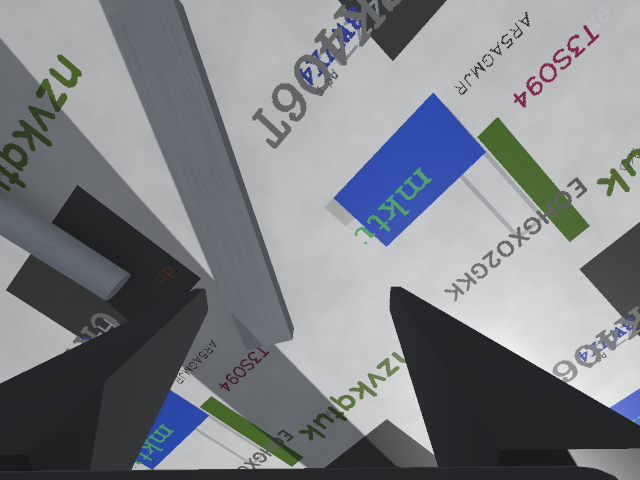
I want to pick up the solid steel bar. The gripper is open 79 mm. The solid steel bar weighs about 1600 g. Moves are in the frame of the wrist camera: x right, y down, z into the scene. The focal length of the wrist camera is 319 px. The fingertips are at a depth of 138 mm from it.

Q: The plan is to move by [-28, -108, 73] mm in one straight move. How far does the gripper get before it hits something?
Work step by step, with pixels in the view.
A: Path of the gripper's tip: [298, 298] to [263, 115]
Height above the table: 135 mm to 31 mm
Nothing is in the way.
Answer: All the way

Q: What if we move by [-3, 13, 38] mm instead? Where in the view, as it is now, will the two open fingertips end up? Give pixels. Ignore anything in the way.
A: [225, 309] and [368, 307]

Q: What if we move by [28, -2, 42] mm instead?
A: [283, 282] and [424, 280]

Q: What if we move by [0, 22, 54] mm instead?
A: [238, 319] and [370, 318]

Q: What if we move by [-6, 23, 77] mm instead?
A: [238, 312] and [355, 311]

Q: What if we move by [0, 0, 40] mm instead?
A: [232, 285] and [374, 284]

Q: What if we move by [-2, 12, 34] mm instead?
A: [225, 310] and [372, 308]

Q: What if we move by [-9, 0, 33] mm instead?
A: [211, 287] and [359, 286]

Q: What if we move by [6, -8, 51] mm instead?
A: [248, 269] and [382, 267]
